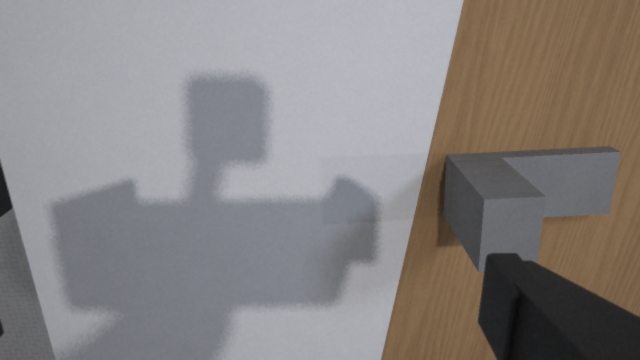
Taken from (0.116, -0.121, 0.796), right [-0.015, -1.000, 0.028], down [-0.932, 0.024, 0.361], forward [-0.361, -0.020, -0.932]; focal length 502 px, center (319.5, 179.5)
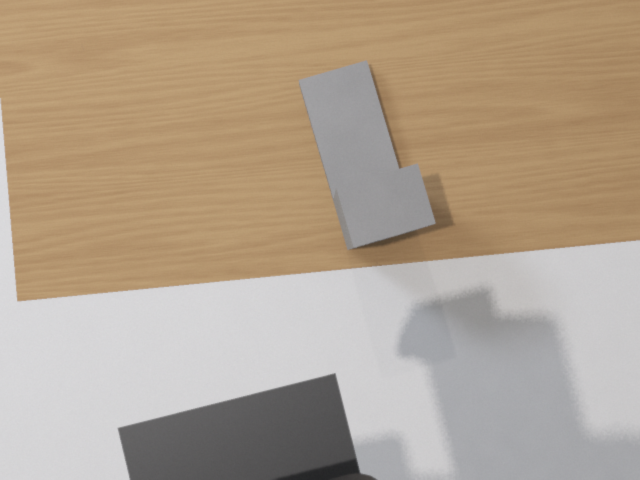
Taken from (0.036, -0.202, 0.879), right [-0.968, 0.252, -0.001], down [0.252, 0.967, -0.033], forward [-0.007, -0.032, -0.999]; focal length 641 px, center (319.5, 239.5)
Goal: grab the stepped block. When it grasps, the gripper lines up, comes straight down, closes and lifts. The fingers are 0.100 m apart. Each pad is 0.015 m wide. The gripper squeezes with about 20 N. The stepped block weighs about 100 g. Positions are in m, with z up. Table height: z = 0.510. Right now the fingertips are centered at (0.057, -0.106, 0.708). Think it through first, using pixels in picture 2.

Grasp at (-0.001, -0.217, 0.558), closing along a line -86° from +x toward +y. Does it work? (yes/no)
Open fingertips: (351, 119) and (416, 307)
Their height above the table: 0.048 m
Way in: clear.
The fingers overlap it by 0.021 m from their tips.
Width at the pads: 0.029 m
Once gripped, the pads press on it head-on.
Weight: about 100 g
Center of mass: (370, 187), 0.013 m horizontally from the middle of where it's gripped
The pads can hold that.
Answer: yes
